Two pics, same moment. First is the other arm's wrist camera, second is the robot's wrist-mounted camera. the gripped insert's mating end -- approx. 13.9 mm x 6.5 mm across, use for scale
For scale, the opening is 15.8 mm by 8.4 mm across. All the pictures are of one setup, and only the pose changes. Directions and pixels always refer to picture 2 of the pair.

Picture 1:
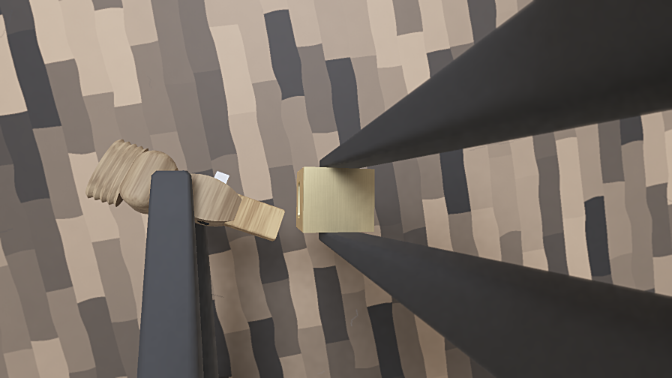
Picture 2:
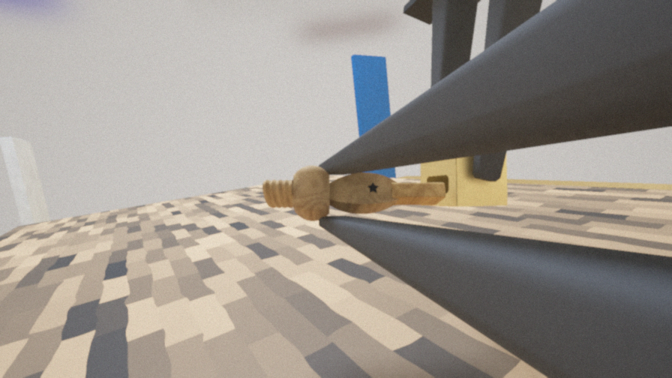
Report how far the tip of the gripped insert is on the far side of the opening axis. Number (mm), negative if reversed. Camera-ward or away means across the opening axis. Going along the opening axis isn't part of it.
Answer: -11.5
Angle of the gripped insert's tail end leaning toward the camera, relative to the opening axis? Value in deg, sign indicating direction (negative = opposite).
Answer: -19
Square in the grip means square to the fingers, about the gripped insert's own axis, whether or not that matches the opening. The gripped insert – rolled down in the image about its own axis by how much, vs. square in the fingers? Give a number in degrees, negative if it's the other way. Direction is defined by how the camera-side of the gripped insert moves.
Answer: -16
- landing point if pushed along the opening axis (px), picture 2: [454, 194]
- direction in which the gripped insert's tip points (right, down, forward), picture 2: [1.00, 0.00, 0.05]

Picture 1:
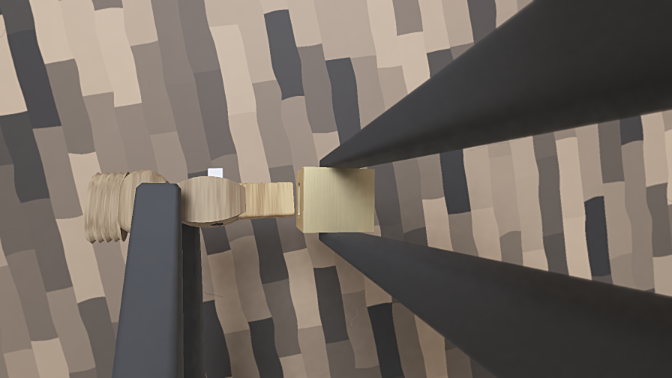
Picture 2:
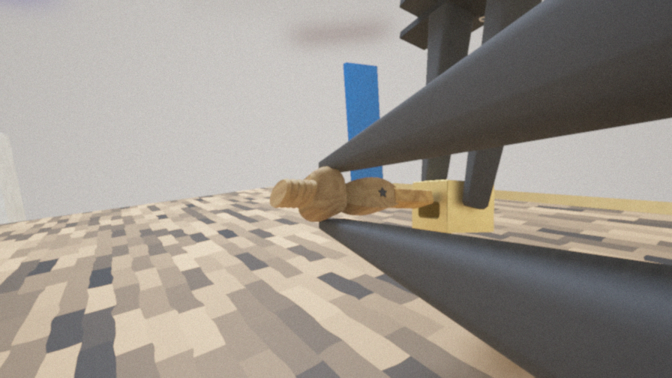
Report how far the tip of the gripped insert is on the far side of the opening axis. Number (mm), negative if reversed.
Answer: 0.1
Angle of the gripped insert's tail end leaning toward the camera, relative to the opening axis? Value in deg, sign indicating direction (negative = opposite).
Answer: 3
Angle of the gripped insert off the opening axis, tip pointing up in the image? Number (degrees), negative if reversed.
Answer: -1
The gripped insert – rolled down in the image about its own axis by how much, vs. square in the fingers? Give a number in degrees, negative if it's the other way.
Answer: -14
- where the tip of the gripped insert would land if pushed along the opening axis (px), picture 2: [428, 199]
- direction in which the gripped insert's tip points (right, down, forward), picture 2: [0.89, 0.05, 0.45]

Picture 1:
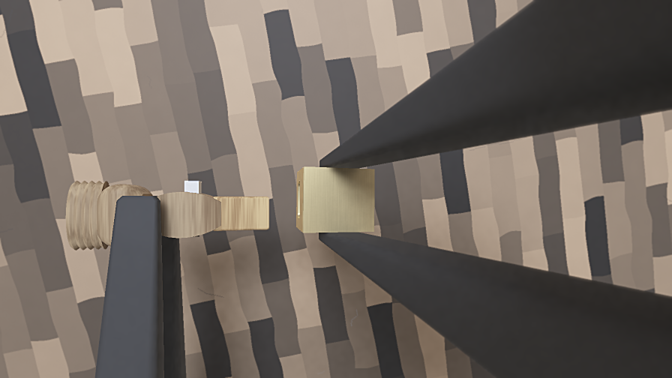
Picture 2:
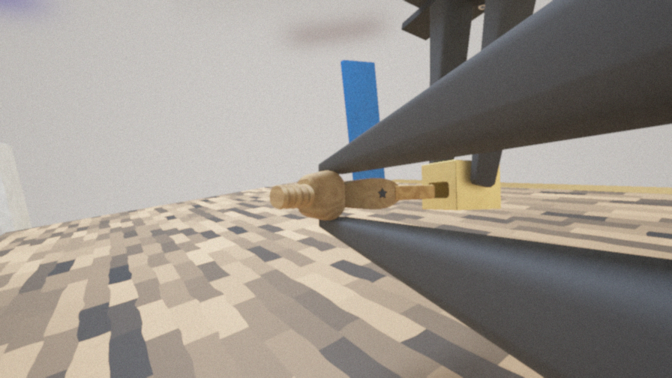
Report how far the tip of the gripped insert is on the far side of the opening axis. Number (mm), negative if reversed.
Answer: -5.6
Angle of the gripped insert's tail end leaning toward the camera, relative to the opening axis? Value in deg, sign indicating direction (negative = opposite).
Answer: 1
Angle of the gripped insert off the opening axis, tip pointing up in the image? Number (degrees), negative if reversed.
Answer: 1
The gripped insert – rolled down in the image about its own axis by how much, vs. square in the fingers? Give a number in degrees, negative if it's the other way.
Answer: 0
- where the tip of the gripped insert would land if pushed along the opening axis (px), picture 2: [445, 191]
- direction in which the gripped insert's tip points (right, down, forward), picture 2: [0.91, -0.03, 0.42]

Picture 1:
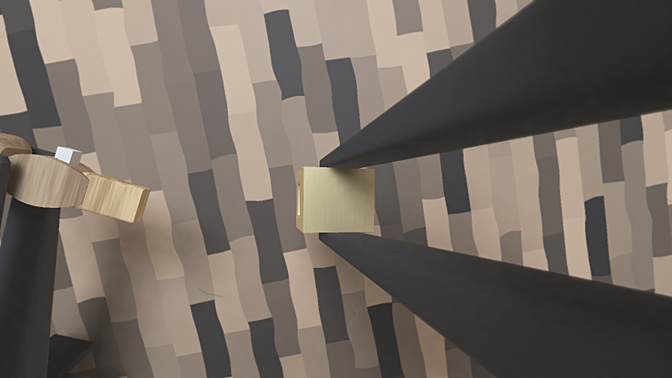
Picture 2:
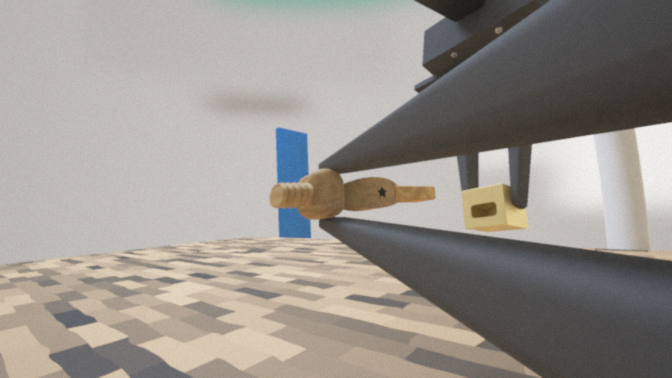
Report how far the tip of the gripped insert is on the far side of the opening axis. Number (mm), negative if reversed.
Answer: -2.4
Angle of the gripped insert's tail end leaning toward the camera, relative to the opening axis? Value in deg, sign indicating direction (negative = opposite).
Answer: -13
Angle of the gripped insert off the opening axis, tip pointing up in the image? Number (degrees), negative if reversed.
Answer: 11
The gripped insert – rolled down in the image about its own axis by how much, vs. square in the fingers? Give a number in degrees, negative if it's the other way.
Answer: -7
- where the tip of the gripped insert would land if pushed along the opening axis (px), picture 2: [487, 209]
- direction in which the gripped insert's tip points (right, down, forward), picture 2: [0.91, 0.00, 0.41]

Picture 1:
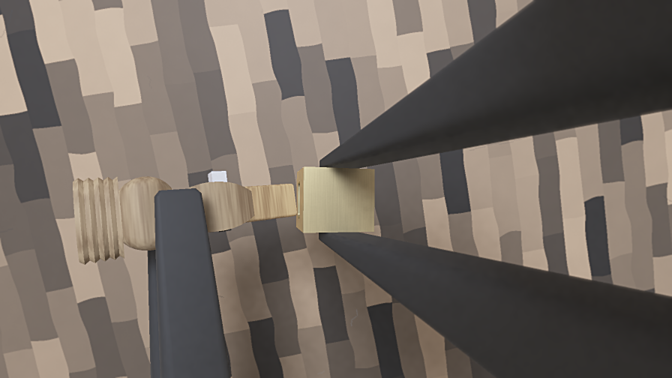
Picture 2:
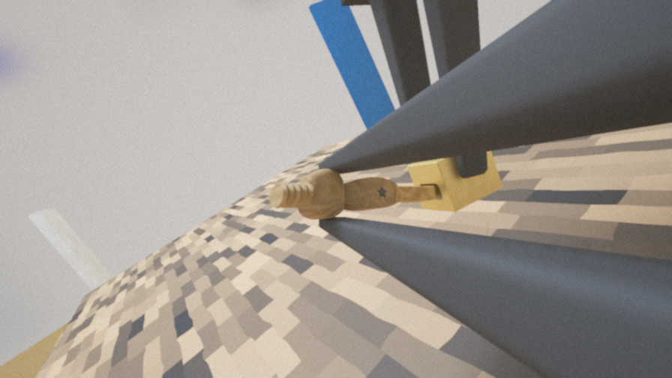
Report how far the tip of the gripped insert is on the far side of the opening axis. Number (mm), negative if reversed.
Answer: 0.0
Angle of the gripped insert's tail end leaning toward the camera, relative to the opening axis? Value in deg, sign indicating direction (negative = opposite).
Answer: 12
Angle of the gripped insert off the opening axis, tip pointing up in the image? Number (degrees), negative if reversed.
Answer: -20
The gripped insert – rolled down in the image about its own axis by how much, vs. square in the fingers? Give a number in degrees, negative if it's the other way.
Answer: -6
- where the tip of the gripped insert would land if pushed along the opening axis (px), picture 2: [430, 191]
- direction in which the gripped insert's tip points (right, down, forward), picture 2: [0.91, 0.00, 0.41]
